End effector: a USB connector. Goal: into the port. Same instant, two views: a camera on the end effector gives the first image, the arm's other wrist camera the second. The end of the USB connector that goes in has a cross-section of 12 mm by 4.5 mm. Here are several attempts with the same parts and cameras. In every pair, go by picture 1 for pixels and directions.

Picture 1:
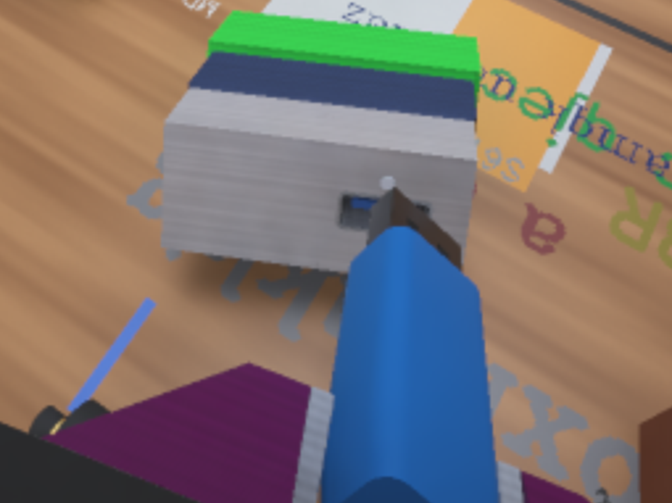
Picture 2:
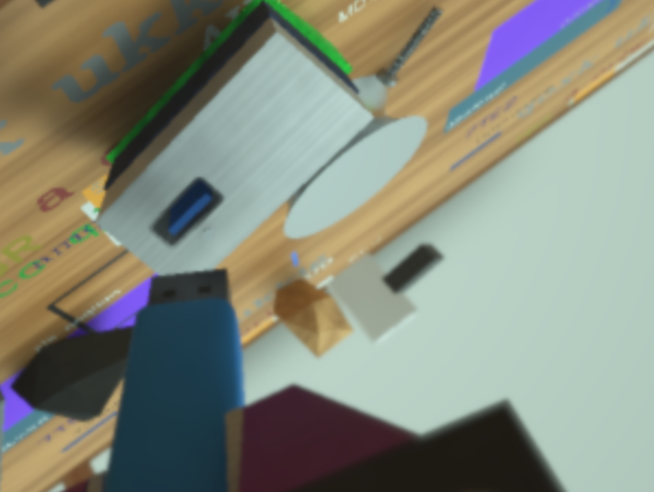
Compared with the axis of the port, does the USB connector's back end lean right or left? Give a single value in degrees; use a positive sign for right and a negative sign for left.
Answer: 0.5
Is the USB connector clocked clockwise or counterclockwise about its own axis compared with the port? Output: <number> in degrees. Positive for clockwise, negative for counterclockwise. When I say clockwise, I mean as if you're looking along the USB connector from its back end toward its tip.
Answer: 38.1
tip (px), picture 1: [415, 226]

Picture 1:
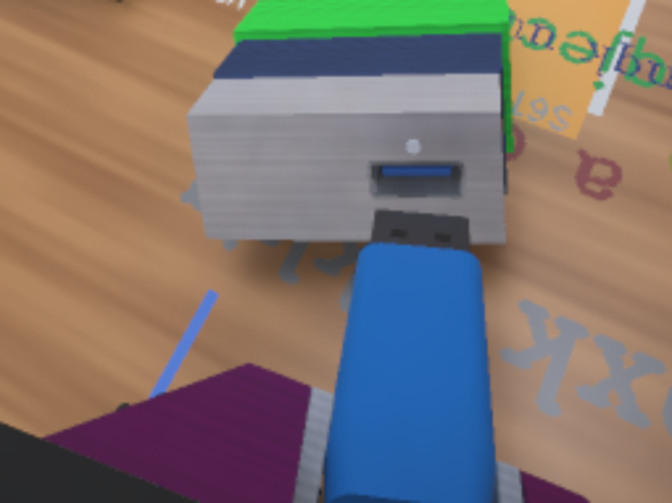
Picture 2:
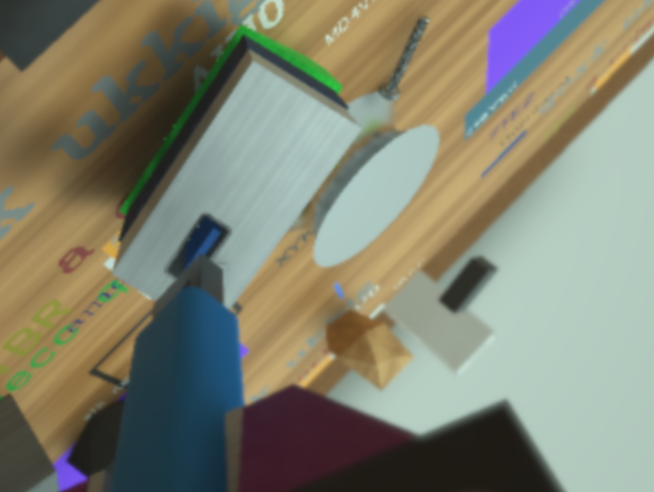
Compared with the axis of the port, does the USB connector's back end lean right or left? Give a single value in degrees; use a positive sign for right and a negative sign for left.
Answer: 2.5
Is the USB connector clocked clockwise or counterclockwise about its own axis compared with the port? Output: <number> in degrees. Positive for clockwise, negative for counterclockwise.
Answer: 6.9
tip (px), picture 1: [420, 227]

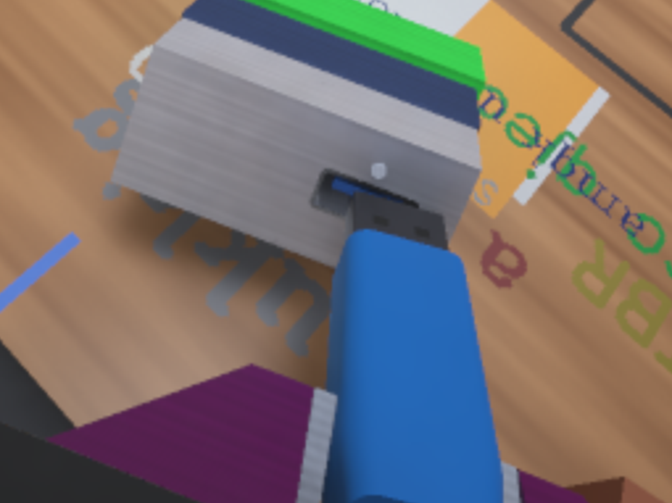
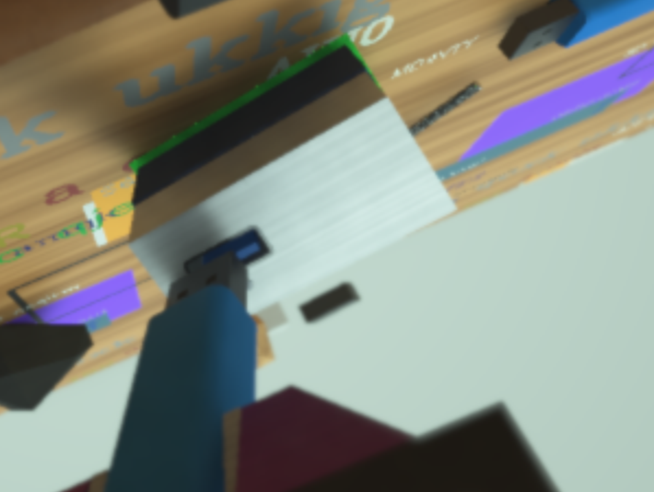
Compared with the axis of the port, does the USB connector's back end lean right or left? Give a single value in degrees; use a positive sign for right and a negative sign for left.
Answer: 5.0
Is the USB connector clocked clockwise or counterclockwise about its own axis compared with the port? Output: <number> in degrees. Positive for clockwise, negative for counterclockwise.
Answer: -2.9
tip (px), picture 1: [394, 216]

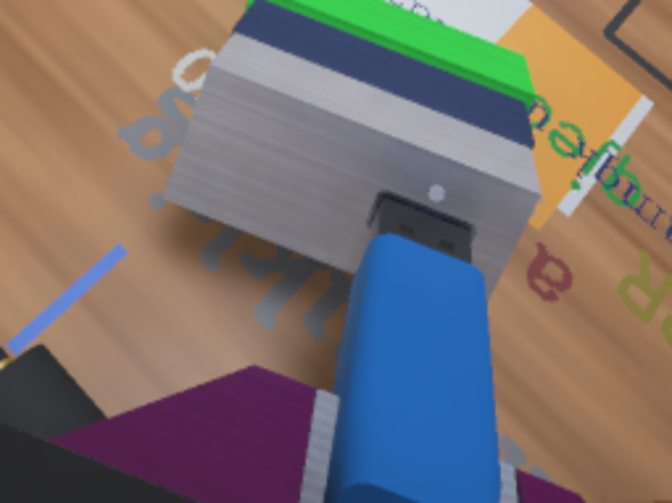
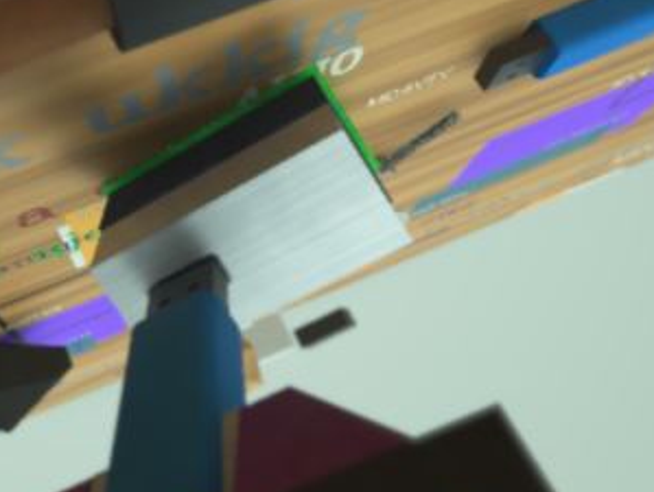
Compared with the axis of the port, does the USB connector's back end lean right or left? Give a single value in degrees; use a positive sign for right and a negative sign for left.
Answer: 0.0
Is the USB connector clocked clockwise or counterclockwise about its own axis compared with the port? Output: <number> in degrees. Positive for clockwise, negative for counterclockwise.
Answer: 0.0
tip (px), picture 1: [420, 227]
